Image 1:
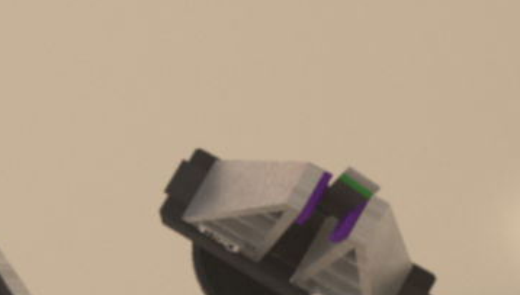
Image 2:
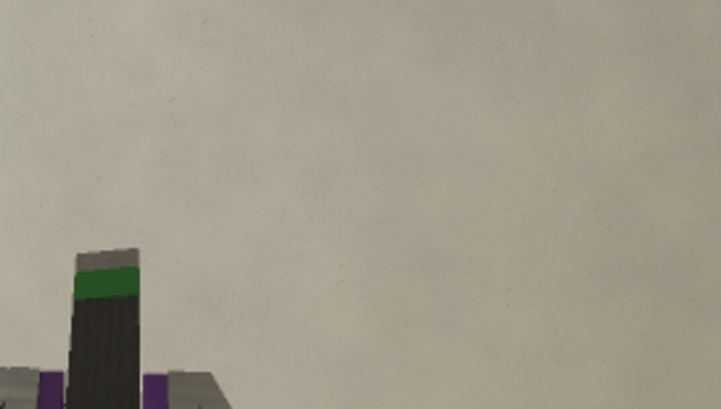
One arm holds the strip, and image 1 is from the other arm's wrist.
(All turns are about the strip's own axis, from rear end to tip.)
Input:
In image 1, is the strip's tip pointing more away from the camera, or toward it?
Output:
Toward
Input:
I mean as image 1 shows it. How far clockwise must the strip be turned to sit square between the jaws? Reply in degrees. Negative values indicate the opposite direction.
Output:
-9
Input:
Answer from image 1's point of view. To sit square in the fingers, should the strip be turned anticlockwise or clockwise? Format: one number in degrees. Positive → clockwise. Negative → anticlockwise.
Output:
-9
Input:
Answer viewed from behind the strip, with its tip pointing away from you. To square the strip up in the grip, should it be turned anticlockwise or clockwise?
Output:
Clockwise
